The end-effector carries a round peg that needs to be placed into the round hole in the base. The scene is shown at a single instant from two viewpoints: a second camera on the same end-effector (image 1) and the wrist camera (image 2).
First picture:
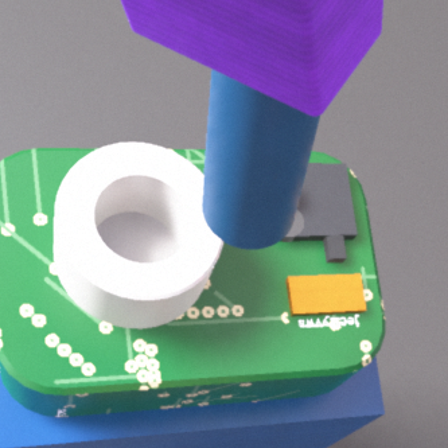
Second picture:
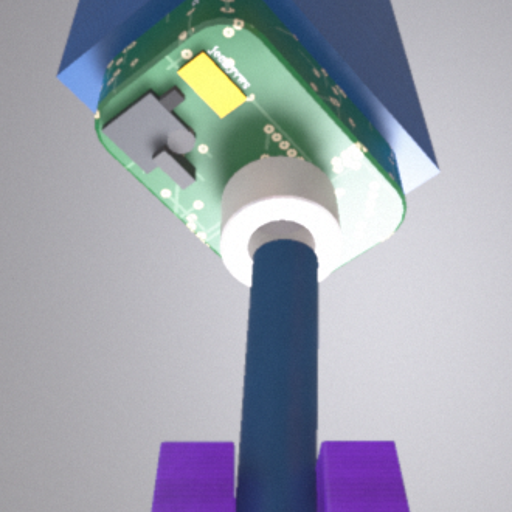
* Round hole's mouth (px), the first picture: (142, 218)
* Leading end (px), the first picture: (248, 208)
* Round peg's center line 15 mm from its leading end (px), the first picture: (265, 105)
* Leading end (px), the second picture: (285, 261)
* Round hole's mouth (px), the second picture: (281, 247)
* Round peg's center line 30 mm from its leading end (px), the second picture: (277, 456)
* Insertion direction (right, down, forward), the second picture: [0.02, -0.58, 0.81]
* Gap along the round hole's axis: 16 mm
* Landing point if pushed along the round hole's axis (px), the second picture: (281, 193)
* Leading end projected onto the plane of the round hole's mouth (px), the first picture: (218, 268)
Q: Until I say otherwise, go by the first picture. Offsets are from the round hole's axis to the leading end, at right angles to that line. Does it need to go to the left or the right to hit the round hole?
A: left
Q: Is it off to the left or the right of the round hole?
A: right
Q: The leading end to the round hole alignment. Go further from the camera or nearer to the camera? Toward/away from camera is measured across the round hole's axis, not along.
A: Further
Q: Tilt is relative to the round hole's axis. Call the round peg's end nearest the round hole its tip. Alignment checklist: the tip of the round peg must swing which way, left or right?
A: left
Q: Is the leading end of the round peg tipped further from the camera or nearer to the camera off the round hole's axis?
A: Nearer
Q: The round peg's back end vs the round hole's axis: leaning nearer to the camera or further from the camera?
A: Further
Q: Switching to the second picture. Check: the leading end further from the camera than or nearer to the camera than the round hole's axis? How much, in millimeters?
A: Nearer, 10 mm
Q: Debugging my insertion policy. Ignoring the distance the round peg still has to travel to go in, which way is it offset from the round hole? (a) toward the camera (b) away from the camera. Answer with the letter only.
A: a
